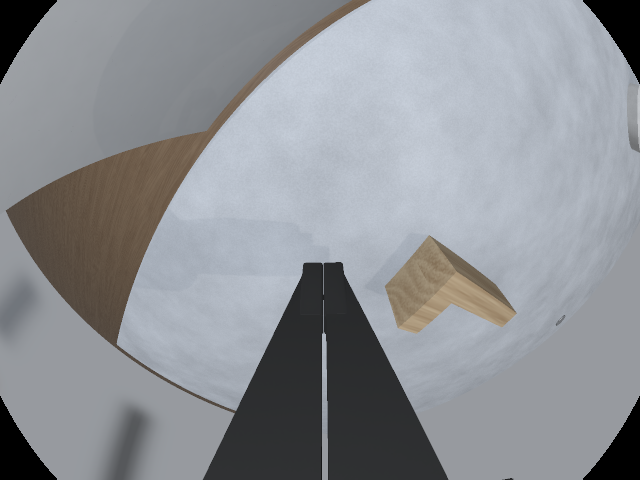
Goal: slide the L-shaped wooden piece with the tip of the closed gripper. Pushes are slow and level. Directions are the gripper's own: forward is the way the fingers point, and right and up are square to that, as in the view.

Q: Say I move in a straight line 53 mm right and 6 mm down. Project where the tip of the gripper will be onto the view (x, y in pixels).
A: [420, 278]

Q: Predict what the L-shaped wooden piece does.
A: It slides along with almost no turn.
